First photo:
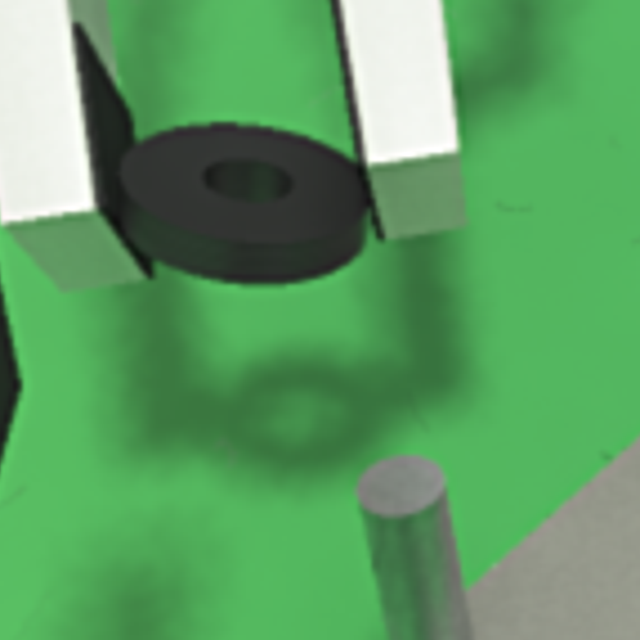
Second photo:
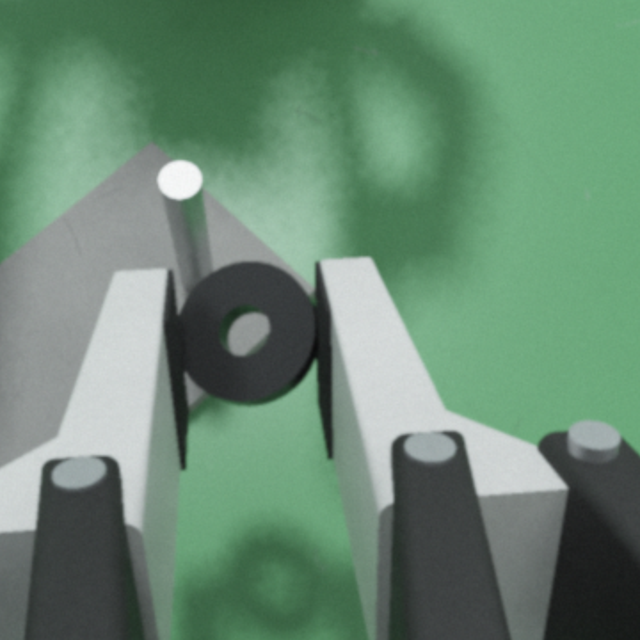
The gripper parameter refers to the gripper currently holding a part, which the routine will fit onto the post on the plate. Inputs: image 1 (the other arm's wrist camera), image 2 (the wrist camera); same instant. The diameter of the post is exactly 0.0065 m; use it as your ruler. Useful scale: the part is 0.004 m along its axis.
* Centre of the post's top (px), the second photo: [180, 179]
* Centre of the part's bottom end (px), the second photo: [252, 337]
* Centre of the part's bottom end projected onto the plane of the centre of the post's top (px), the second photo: [253, 349]
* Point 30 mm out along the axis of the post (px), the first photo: [332, 141]
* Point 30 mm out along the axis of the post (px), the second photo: [156, 50]
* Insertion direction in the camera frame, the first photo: [0.06, 0.78, 0.62]
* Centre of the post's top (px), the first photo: [400, 485]
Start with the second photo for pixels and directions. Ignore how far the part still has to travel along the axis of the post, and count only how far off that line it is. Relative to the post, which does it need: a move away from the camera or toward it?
away
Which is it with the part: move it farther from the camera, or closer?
Move it farther from the camera, 29.9 mm.
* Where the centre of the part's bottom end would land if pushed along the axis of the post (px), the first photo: [254, 270]
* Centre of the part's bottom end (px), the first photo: [243, 223]
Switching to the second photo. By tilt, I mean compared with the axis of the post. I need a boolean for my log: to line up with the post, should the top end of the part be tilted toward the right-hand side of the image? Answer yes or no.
yes
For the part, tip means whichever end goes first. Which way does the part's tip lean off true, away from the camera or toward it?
Away
